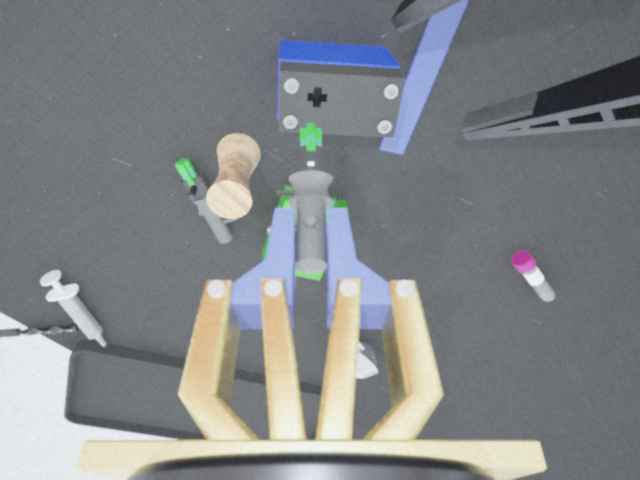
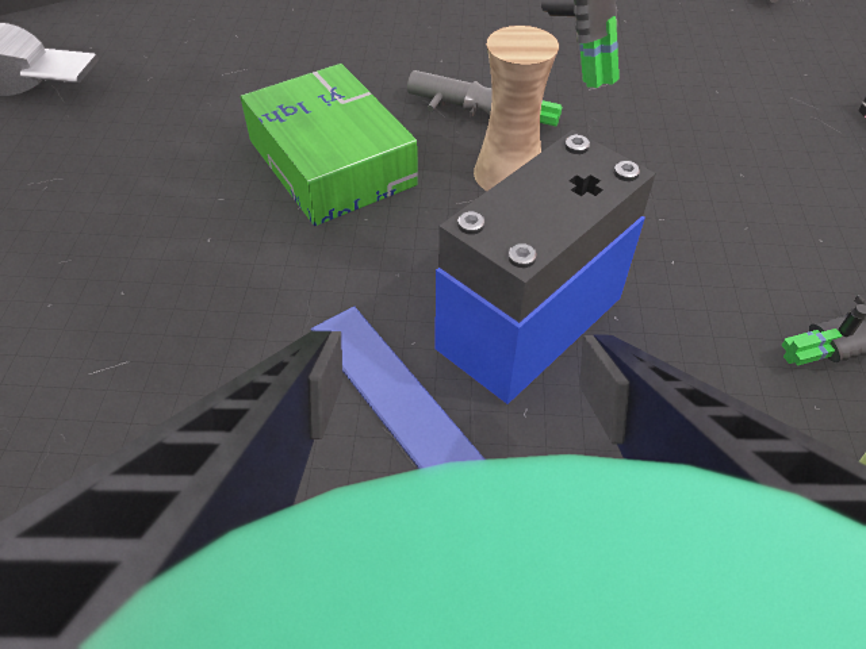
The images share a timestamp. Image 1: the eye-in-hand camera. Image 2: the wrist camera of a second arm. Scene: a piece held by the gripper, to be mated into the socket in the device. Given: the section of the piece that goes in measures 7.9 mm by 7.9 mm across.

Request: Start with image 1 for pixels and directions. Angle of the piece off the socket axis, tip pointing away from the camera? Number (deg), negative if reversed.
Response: -17

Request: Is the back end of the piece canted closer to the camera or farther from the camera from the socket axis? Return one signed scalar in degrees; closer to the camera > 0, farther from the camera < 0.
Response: -17

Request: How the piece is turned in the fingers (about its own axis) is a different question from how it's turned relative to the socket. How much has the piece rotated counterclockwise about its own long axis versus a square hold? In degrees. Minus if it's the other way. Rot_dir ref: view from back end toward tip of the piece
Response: 0

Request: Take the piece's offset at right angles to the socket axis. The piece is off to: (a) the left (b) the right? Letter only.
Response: a

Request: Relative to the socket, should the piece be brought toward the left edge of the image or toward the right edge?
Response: It should be brought toward the right edge.

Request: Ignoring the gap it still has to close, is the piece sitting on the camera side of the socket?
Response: No

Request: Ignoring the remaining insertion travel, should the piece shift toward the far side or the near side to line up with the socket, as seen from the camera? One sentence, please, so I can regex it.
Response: It should shift toward the near side.

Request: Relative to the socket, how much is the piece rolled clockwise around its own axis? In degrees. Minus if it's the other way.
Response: -4

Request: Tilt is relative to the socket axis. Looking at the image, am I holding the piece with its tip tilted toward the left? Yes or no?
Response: No

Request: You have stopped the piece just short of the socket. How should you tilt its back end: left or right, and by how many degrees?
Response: Right, 4°

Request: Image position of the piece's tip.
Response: [310, 131]

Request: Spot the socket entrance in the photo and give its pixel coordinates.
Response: [317, 97]

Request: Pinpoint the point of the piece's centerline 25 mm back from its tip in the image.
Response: [310, 179]

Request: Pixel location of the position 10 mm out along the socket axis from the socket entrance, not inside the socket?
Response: [318, 106]

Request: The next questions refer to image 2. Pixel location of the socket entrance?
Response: [585, 185]

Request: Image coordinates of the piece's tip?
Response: [600, 80]

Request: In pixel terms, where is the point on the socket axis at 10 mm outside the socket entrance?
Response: [592, 153]

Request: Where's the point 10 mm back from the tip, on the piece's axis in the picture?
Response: [597, 37]

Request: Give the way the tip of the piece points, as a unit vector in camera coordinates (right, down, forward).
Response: [0.21, 0.78, 0.60]

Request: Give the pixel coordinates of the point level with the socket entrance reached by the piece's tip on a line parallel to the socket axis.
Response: [582, 172]

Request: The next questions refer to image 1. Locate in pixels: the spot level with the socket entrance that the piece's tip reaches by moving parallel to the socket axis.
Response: [308, 105]

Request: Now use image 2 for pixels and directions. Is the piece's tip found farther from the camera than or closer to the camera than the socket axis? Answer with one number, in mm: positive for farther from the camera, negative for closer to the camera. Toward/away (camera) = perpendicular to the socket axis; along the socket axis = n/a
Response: +4.9

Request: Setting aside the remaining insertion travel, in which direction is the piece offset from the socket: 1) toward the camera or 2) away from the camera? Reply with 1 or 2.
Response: 2
